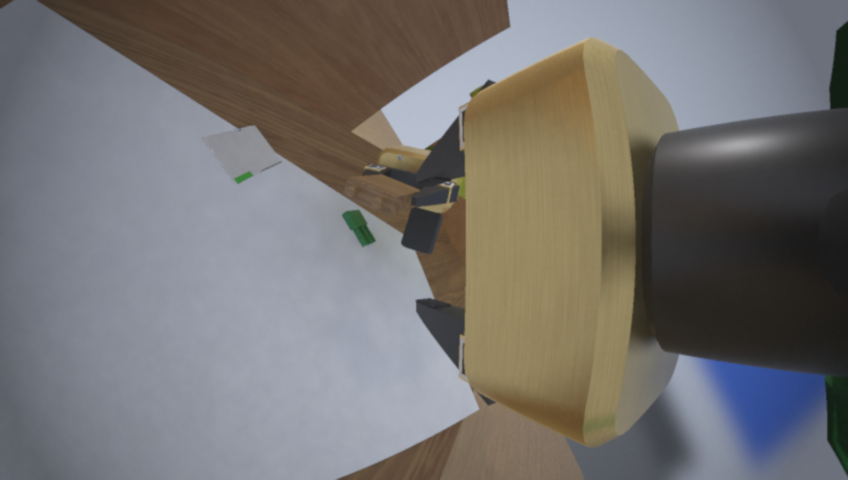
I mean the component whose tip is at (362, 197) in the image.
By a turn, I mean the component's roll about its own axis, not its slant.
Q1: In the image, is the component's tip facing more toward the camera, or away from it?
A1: Toward
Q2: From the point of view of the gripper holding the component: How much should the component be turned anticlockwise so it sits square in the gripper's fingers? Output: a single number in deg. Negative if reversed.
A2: -8
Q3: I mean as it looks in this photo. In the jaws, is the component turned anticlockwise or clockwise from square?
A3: Clockwise
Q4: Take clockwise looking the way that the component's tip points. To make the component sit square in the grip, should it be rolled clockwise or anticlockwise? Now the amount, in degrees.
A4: Clockwise, 8°
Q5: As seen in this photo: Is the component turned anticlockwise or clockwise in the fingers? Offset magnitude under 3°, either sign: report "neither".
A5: Clockwise
